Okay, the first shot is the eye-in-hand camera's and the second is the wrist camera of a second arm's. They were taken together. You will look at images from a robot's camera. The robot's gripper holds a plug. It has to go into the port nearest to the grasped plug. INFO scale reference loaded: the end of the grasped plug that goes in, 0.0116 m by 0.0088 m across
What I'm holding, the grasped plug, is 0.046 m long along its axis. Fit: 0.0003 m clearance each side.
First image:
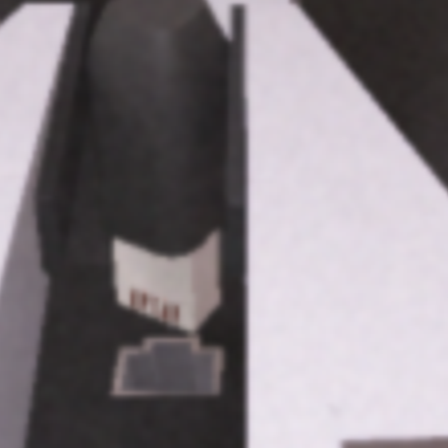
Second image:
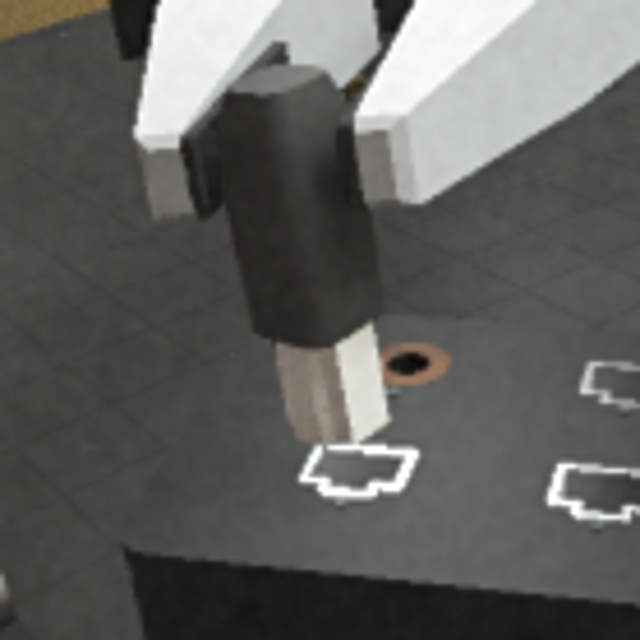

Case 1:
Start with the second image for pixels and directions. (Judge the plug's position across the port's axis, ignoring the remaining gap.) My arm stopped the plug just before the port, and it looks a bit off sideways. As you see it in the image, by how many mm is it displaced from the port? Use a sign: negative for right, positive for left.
+2.0 mm
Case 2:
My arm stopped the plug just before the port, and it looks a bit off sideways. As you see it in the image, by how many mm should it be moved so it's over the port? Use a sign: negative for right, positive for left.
-2.0 mm
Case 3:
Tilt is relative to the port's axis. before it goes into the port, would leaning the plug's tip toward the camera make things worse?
yes
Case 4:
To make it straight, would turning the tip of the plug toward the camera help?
No
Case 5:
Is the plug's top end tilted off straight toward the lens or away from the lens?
Away from the lens, 2 degrees.
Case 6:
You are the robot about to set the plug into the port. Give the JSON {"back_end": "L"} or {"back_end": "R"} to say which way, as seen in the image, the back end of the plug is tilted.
{"back_end": "L"}
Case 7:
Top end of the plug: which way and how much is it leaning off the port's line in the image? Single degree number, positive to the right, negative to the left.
-4°
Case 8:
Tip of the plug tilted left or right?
Right
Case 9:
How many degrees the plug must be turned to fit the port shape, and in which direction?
26° counterclockwise
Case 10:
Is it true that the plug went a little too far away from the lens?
No
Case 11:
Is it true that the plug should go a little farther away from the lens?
Yes
